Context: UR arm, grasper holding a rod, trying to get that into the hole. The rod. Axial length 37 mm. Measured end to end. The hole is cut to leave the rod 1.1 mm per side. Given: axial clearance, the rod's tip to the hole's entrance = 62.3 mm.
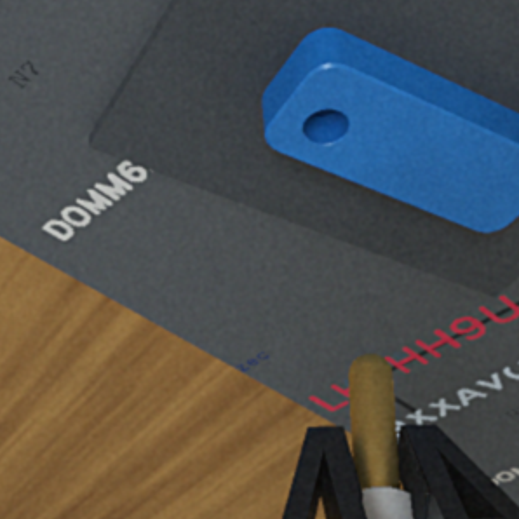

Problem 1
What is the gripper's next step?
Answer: Swing the rod's rear end 4 deg right and 5 deg closer to the camera, pivoting on its leading end. Shift the rod 2 mm left and 9 mm farther from the camera. Then push it straight in.
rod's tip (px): x=369, y=356
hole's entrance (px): x=326, y=127
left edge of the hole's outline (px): x=303, y=131
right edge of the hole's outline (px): x=348, y=123
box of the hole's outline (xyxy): [303, 110, 348, 144]
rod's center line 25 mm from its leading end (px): x=377, y=500
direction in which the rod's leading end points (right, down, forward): [0.02, -0.90, 0.43]
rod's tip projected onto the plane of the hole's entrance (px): x=333, y=89
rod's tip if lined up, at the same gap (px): x=358, y=389
